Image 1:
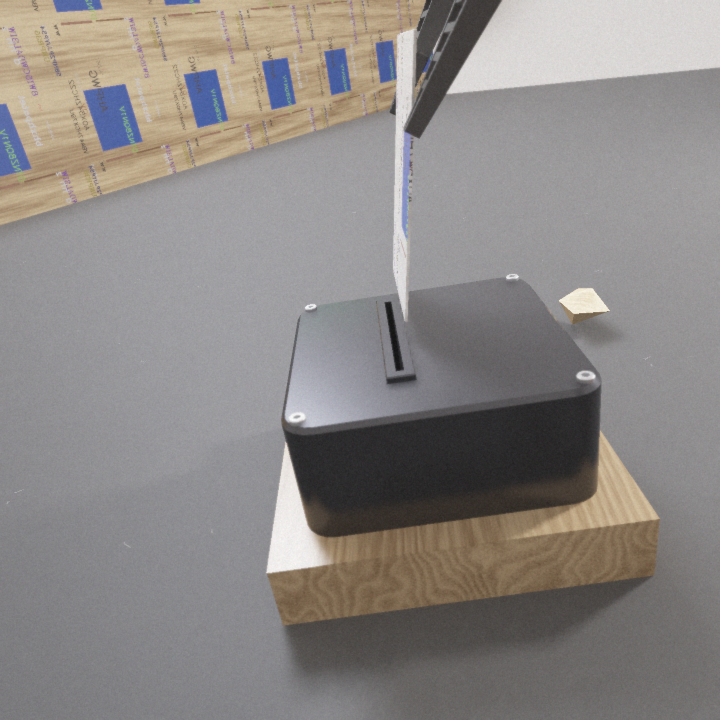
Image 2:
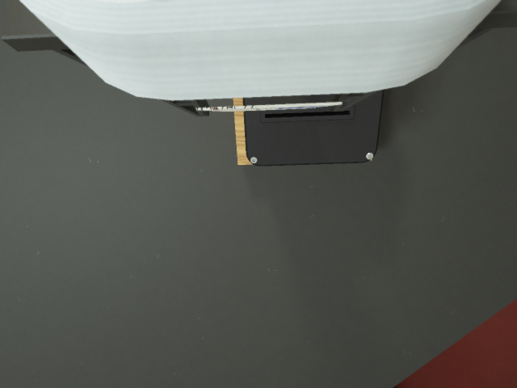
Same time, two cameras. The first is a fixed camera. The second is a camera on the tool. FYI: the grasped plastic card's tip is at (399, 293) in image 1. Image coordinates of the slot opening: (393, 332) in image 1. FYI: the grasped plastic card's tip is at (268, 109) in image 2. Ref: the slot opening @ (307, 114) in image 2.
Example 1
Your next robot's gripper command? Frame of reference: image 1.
Tilt the grasped plastic card's back end 8° left, pivoting on its tip. Shift the grasped plastic card 4.1 mm left and 25.4 mm towards the camera. Then guide it straight in.
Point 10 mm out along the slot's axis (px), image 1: (389, 305)
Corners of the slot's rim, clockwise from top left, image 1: (384, 302), (391, 301), (404, 370), (395, 371)
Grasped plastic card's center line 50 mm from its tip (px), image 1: (403, 153)
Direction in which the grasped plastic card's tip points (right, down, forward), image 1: [0.00, 0.89, 0.45]
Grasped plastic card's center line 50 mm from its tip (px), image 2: (268, 107)
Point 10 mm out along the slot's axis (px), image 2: (309, 116)
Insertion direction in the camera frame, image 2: [0.02, -0.40, 0.92]
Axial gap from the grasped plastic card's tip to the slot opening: 3.7 mm
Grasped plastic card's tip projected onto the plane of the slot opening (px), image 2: (268, 108)
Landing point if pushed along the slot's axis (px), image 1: (400, 302)
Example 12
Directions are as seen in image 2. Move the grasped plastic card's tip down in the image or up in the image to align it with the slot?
Down
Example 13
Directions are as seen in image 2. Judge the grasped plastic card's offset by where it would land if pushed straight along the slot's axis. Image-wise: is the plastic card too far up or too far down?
Too far up
